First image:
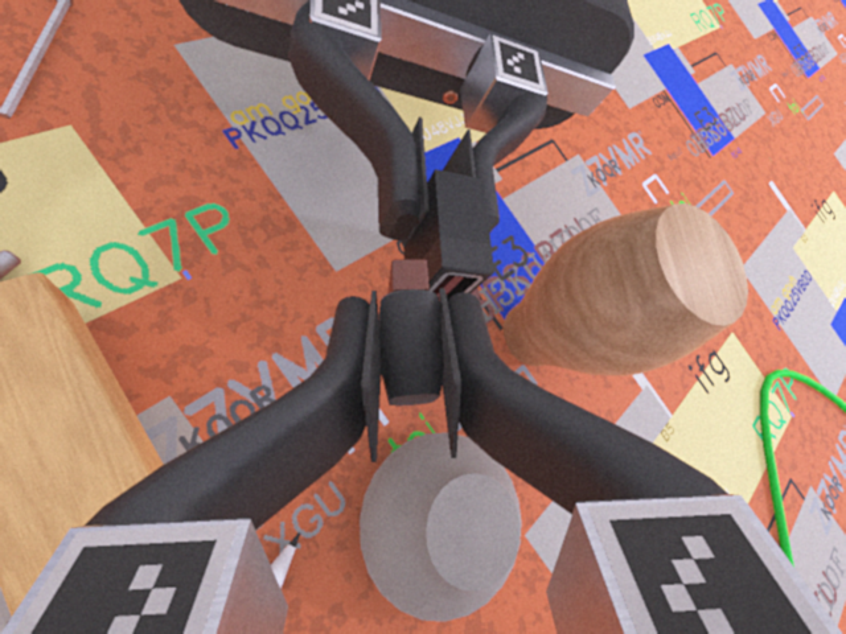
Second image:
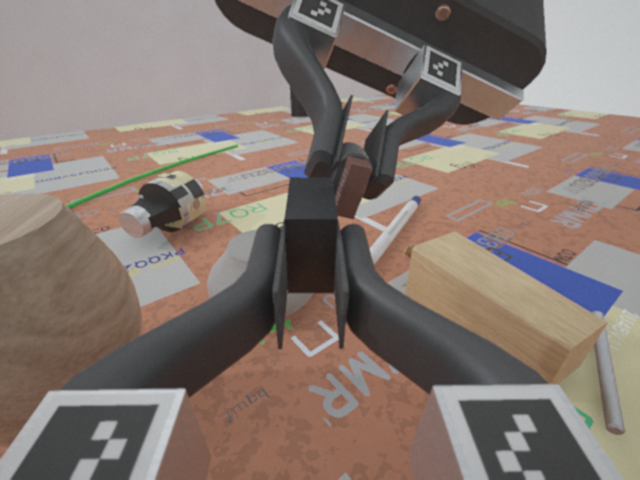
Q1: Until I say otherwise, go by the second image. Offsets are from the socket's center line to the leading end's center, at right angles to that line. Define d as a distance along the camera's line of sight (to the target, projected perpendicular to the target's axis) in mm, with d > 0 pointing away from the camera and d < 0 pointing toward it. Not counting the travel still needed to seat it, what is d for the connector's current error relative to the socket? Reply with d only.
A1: -4
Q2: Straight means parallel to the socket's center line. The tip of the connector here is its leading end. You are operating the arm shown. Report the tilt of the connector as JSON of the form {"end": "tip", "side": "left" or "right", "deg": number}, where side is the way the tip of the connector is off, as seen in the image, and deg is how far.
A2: {"end": "tip", "side": "right", "deg": 2}
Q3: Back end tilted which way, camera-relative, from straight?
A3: Away from the camera.
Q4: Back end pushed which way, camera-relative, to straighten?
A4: Toward the camera.
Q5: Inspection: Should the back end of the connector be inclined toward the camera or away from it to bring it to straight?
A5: The back end should be inclined 2° toward the camera.
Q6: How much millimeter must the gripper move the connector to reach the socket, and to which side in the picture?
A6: 13 mm to the left
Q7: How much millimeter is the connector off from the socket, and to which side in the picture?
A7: 13 mm to the right
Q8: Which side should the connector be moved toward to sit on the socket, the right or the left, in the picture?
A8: left
